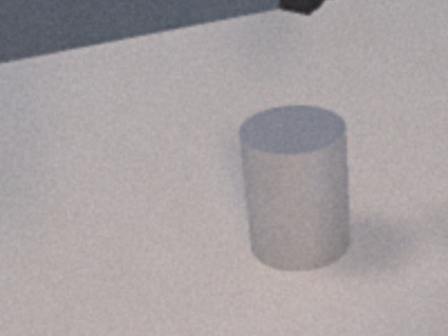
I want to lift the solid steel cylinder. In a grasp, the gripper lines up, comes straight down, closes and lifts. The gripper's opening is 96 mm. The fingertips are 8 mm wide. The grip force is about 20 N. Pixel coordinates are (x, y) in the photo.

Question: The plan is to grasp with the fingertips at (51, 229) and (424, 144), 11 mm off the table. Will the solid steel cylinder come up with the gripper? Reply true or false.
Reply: false
